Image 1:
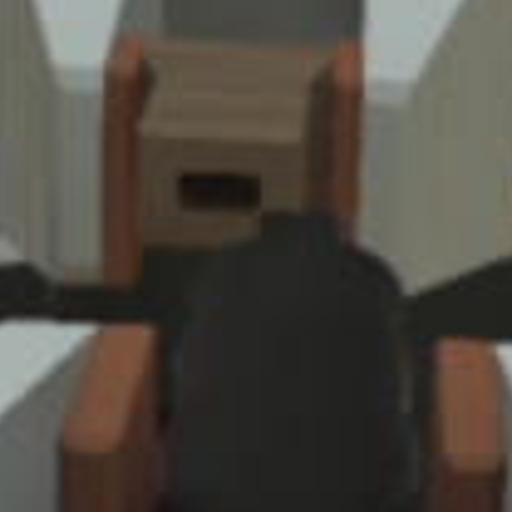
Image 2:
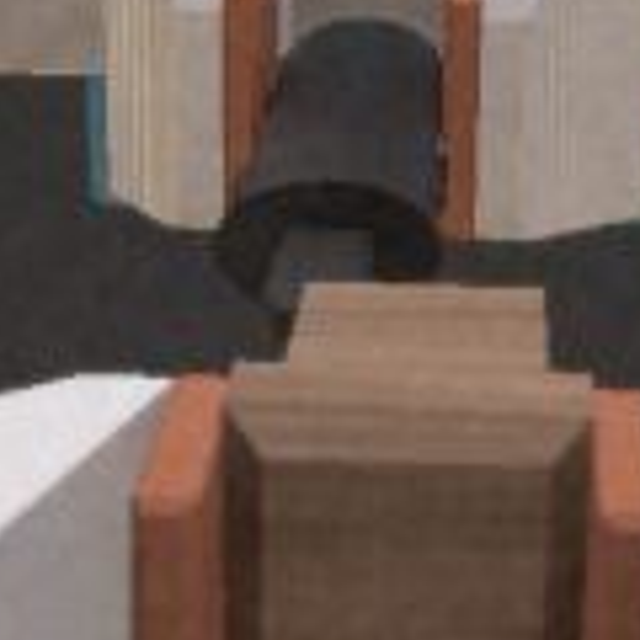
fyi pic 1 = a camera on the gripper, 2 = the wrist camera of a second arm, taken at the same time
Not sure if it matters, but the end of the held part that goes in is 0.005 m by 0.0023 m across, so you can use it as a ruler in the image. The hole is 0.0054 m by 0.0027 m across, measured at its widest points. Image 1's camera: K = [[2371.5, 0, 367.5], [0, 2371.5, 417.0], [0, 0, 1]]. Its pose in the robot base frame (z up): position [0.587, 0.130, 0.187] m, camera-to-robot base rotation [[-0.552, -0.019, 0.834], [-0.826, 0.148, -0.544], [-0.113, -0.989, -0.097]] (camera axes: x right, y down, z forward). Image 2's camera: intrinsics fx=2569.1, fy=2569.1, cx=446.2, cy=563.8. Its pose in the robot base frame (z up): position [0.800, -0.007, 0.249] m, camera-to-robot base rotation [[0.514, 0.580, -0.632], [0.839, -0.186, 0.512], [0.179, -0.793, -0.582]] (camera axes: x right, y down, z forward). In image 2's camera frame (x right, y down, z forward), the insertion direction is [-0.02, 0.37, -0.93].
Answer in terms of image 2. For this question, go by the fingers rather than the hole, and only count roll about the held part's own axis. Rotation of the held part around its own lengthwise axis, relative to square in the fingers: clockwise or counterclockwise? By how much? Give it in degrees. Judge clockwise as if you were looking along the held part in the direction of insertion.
0.0 degrees

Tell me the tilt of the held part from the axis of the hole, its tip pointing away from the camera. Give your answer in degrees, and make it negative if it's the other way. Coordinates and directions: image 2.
-0.8

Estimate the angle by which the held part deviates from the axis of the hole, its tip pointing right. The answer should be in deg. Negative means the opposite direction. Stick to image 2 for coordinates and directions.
0.8
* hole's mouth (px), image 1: (218, 192)
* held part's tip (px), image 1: (299, 223)
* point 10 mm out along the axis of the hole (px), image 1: (208, 234)
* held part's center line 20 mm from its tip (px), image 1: (295, 324)
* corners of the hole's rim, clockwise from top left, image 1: (176, 170), (260, 174), (259, 214), (175, 211)
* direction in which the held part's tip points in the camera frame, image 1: [-0.01, -0.35, 0.94]
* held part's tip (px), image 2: (312, 325)
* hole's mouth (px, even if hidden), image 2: (423, 367)
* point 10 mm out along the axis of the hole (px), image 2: (429, 306)
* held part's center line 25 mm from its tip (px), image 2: (336, 206)
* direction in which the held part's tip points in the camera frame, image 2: [-0.01, 0.36, -0.93]
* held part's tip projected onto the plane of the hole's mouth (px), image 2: (303, 364)
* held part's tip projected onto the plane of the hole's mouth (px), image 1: (302, 197)

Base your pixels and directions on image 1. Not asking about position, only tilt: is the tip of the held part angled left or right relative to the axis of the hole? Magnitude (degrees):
0.9 degrees left
